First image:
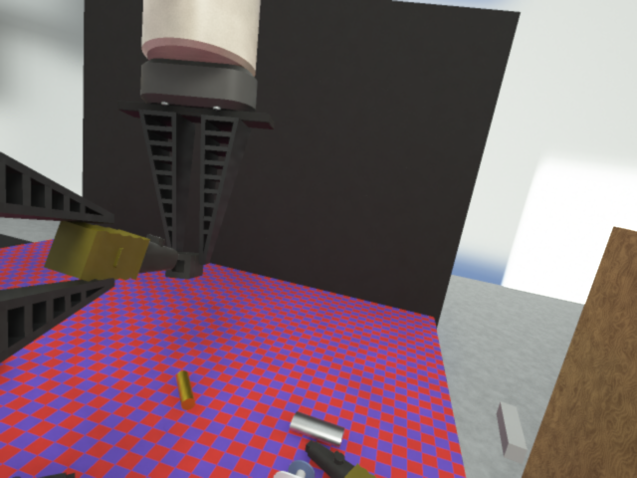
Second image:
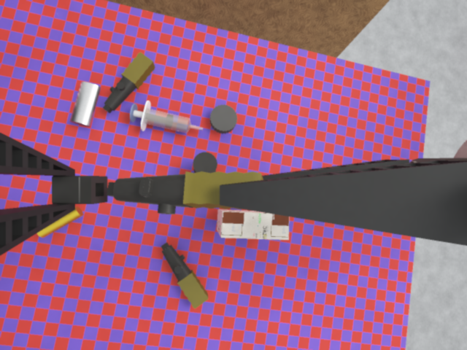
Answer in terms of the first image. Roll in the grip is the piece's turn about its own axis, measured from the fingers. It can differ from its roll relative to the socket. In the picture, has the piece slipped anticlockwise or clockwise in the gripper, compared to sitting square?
clockwise

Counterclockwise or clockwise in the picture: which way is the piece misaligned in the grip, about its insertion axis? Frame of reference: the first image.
clockwise

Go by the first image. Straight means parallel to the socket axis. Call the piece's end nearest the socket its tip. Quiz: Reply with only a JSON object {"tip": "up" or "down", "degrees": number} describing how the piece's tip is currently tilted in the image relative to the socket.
{"tip": "down", "degrees": 5.4}

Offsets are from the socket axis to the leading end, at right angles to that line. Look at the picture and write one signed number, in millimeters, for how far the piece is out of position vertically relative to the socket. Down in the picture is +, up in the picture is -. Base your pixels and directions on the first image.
-5.2 mm

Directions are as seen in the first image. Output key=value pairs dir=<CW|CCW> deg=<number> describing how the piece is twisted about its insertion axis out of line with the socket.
dir=CW deg=11.9

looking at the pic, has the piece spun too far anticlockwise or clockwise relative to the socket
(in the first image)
clockwise

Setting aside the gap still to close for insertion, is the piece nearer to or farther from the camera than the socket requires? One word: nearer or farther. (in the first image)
nearer
